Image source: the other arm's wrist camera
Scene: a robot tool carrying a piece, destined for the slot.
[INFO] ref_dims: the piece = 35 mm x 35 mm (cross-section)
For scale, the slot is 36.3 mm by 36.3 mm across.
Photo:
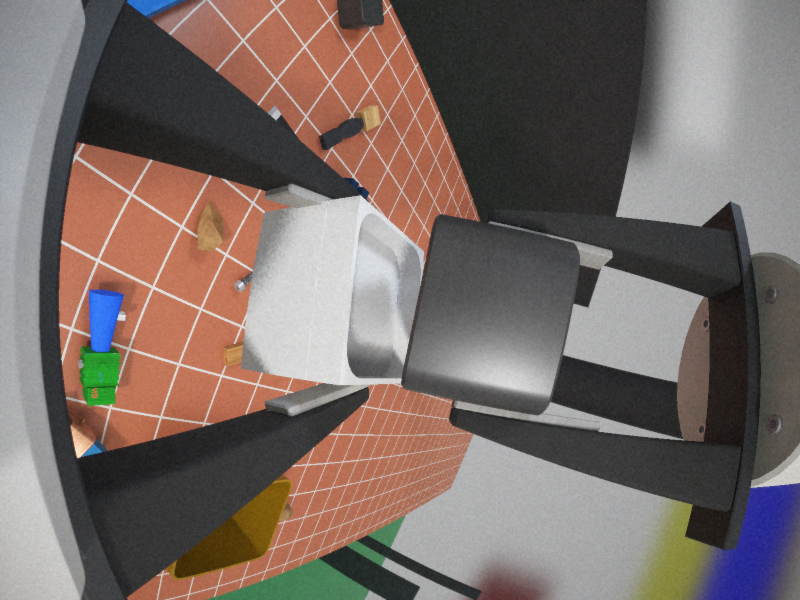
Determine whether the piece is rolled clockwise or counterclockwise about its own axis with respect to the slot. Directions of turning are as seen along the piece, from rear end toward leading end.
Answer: Counterclockwise

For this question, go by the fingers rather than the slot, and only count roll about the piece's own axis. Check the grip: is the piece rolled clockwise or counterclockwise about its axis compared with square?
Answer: Counterclockwise

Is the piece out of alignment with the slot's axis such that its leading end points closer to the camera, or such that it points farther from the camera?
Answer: Closer

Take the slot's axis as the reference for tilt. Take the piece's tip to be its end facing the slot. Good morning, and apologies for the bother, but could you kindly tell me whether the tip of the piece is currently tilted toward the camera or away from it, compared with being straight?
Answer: Toward

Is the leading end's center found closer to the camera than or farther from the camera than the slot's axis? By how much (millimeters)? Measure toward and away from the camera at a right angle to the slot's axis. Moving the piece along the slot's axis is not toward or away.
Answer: 2.9 mm closer

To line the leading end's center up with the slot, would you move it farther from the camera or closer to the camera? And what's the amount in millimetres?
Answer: 2.9 mm farther

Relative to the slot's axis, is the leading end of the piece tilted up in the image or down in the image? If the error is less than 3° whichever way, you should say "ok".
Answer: Up

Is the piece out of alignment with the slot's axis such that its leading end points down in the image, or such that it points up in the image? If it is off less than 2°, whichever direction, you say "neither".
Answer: Up

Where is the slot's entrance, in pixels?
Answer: [391, 303]

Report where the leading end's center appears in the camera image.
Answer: [423, 301]

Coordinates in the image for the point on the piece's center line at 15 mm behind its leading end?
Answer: [488, 314]

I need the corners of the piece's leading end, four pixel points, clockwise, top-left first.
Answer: [435, 210], [439, 241], [414, 362], [398, 390]

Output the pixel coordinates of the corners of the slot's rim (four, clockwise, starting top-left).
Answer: [362, 203], [422, 254], [413, 378], [343, 378]

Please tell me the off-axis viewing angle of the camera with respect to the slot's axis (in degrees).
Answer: 65

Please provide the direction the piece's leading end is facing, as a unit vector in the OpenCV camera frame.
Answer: [-0.97, -0.20, 0.13]

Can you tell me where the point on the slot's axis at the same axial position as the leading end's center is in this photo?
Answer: [427, 303]

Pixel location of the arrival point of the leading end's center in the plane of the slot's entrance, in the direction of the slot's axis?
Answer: [386, 301]

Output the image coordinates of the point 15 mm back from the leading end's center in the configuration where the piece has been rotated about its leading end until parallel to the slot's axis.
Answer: [489, 301]

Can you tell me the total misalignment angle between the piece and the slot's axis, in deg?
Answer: 20
